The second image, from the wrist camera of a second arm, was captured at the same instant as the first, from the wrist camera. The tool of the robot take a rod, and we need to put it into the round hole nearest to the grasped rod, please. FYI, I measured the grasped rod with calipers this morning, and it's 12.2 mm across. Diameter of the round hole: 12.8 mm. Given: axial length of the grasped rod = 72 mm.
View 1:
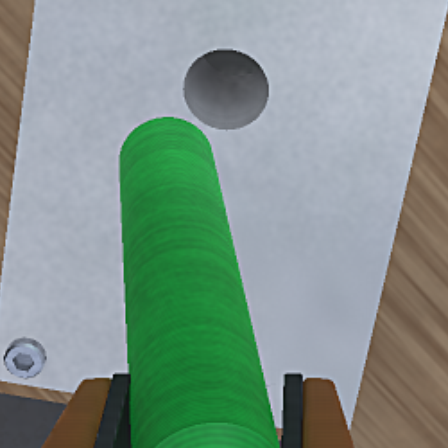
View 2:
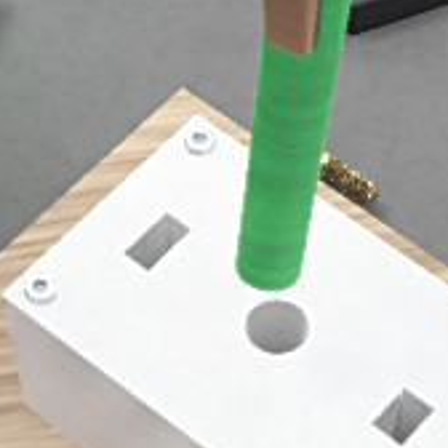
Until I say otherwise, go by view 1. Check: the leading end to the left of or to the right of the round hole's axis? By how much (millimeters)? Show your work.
Leading end at (165, 156), round hole at (226, 90)
Gap along the axis ≈ 25.3 mm
Pushed straight in, it lands at (185, 89)
Its miss has a component of 39.3 px left
Scale that way ≈ 6.73 px/mm
Offset = 39.3 / 6.73 = 5.8 mm
Final answer: Left, 5.8 mm

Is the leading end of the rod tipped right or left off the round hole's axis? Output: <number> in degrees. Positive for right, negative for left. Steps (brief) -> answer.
Leading end at (165, 156)
50 mm back along its center line: (192, 356)
If it were straight, that would be at (102, 368)
The difference has a component of 84.1 px right
At about 10.66 px/mm, that's 84.1 / 10.66 = 7.9 mm
Its tail end leans asin(7.9 / 50) = 9° that way, so its leading end points left
Final answer: -9

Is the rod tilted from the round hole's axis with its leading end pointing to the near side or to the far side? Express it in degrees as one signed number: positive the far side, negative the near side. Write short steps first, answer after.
Leading end at (165, 156)
50 mm back along its center line: (192, 356)
If it were straight, that would be at (102, 368)
The difference has a component of 28.0 px to the near side
At about 9.24 px/mm, that's 28.0 / 9.24 = 3.0 mm
Its tail end leans asin(3.0 / 50) = 3° that way, so its leading end points to the far side
Final answer: +3
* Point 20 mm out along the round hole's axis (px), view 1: (215, 141)
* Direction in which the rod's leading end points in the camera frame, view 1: [-0.16, -0.31, 0.94]
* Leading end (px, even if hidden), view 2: (267, 272)
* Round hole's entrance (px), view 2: (277, 326)
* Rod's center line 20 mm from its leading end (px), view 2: (280, 188)
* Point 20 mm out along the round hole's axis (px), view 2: (282, 266)
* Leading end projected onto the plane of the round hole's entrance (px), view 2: (261, 349)

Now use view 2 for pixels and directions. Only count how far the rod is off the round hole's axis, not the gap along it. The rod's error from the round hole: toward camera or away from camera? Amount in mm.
Toward camera, 5.4 mm.
